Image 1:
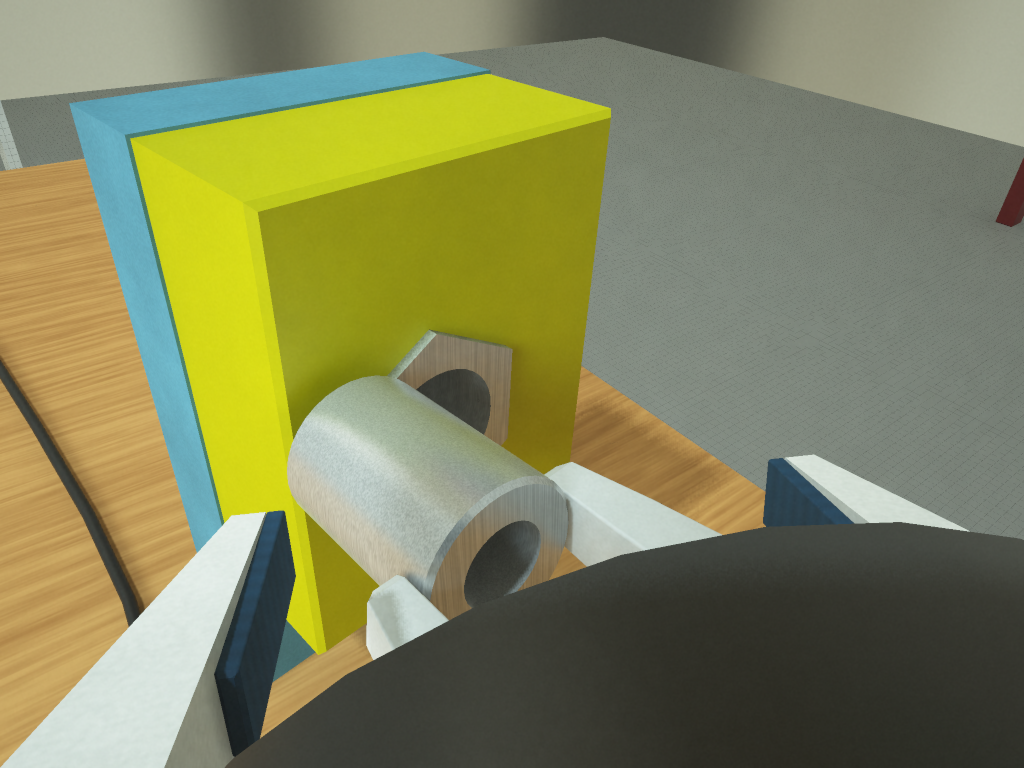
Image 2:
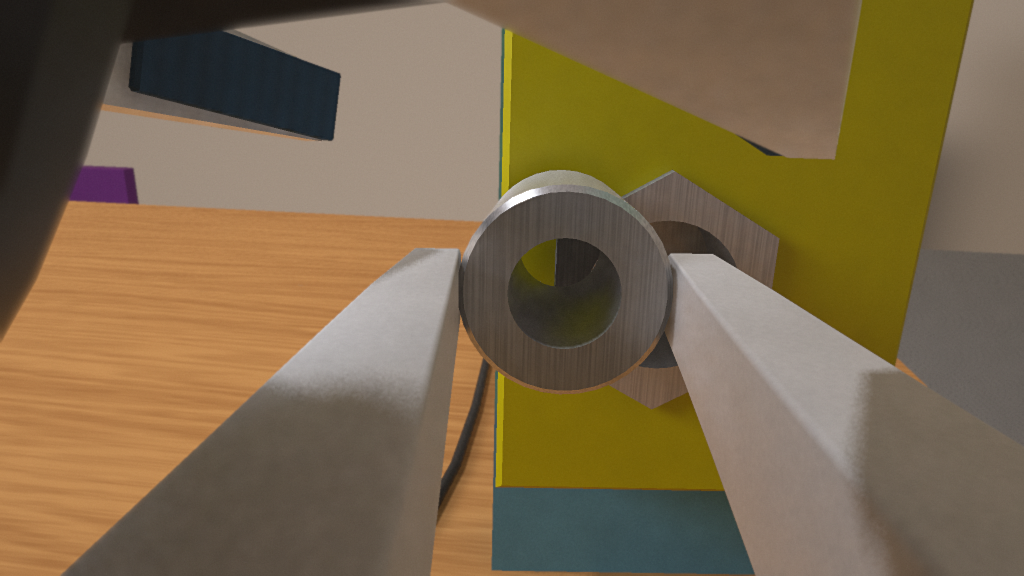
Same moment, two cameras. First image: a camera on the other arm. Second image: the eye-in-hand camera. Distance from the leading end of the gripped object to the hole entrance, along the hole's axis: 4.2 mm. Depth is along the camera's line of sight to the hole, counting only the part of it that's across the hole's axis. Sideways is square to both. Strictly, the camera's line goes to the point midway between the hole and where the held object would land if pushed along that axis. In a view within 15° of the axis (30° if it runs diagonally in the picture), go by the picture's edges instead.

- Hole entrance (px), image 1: (438,435)
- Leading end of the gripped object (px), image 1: (361,449)
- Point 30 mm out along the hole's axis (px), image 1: (523,496)
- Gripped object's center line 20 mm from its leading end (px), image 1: (414,492)
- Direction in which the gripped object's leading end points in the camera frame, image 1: [-0.67, -0.38, 0.64]
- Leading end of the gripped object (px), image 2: (559,247)
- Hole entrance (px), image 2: (662,297)
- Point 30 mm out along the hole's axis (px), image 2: (696,344)
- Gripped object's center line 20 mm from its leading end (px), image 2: (561,263)
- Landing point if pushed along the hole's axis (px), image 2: (558,243)
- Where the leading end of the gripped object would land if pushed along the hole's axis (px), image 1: (349,440)
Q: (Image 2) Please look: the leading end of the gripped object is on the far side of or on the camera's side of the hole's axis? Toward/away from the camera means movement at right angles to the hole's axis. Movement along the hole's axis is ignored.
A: Camera's side
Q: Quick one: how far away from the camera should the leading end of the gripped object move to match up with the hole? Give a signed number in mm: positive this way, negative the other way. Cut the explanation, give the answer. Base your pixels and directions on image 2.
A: 24.1
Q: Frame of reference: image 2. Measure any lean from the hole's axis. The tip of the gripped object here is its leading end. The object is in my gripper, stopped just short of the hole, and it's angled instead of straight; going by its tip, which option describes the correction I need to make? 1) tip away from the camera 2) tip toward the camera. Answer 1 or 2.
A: 2
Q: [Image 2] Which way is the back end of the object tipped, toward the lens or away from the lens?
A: Toward the lens
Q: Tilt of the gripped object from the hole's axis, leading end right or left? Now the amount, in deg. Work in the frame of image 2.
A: 1 deg right
